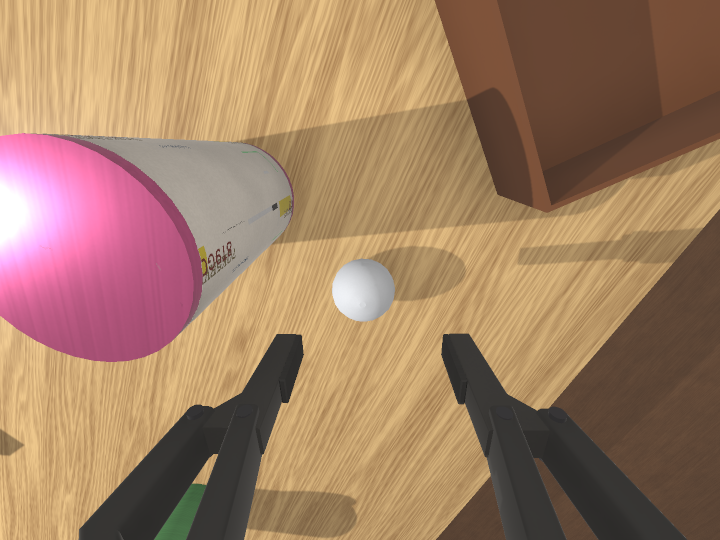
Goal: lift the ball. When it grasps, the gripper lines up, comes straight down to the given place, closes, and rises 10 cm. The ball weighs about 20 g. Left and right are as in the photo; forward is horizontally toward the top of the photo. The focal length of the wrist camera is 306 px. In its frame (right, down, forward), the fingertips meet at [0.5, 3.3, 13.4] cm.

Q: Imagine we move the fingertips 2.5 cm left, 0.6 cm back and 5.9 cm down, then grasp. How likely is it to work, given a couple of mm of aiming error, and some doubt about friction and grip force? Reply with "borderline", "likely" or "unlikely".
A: unlikely

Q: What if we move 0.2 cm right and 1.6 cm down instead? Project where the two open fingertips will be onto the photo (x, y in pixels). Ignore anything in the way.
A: [313, 324] and [438, 324]

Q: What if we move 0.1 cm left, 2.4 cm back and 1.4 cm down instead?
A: [309, 367] and [429, 367]
